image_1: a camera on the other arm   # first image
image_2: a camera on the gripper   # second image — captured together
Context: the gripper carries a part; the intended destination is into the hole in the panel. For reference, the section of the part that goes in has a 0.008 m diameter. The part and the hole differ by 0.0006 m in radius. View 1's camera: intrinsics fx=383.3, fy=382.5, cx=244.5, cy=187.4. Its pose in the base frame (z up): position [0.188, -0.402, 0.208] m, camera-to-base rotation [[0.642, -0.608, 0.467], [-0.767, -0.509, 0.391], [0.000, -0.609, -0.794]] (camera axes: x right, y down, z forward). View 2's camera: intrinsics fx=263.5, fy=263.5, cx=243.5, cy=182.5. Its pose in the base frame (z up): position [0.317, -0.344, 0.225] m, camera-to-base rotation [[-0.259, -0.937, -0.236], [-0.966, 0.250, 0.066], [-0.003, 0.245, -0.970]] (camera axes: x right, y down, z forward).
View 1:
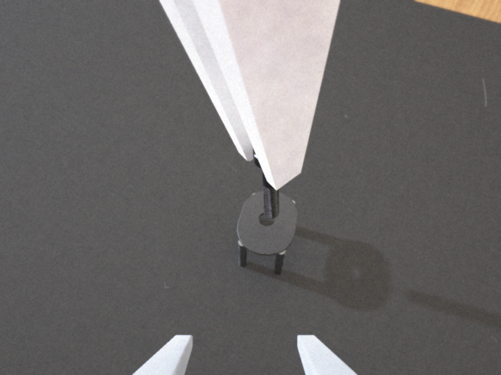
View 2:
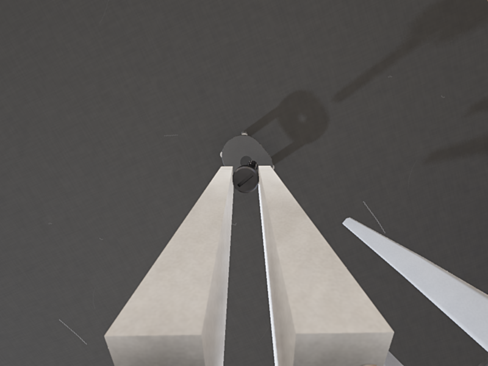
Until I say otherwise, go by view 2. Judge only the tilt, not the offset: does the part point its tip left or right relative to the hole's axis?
Right
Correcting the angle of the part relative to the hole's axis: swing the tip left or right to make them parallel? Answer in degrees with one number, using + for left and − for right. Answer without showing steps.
7
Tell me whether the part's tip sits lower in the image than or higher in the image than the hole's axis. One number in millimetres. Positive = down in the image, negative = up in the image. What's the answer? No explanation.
0.7
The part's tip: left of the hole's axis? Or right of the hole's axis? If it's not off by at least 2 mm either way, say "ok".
Right
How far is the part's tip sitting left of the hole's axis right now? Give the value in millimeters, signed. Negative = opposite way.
-4.5
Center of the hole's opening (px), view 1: (266, 219)
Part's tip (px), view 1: (271, 213)
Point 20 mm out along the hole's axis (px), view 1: (268, 198)
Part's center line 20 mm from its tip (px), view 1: (270, 187)
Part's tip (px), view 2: (252, 165)
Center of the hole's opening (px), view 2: (246, 161)
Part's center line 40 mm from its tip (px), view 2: (246, 178)
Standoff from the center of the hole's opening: 11.9 mm
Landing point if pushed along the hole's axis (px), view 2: (252, 162)
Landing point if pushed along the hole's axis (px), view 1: (270, 225)
